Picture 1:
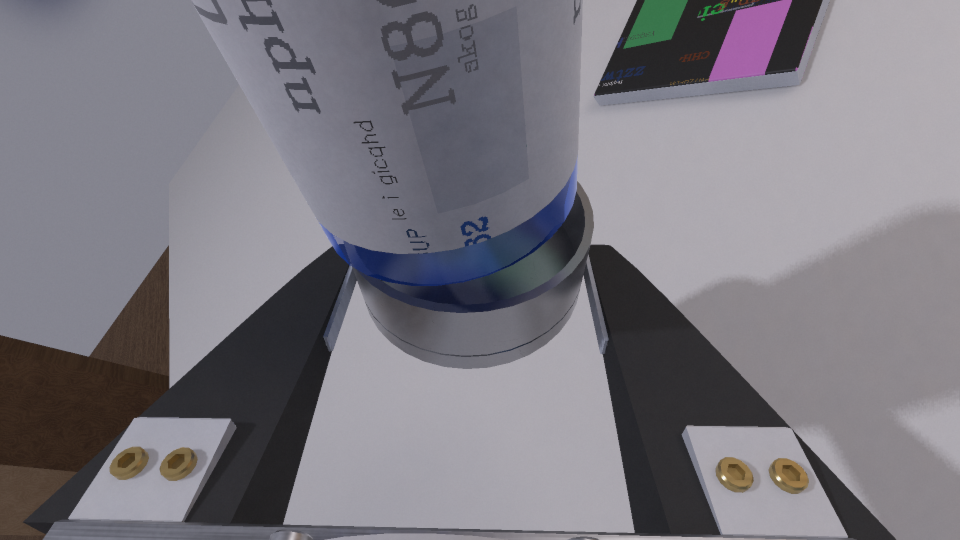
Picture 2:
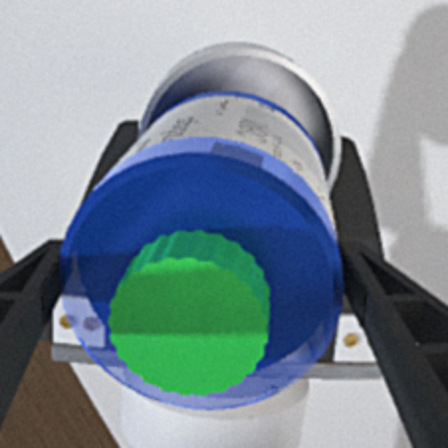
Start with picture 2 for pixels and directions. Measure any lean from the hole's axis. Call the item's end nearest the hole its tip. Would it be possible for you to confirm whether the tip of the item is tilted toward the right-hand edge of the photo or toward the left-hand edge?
It is tilted toward the right-hand edge.
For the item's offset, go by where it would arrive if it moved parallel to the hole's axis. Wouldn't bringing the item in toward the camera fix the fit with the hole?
Yes
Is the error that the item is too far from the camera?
Yes
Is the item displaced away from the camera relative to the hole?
Yes
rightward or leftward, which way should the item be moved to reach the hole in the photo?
rightward
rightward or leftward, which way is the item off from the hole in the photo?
leftward
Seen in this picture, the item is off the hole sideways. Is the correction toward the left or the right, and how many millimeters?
Toward the right, 4.7 mm
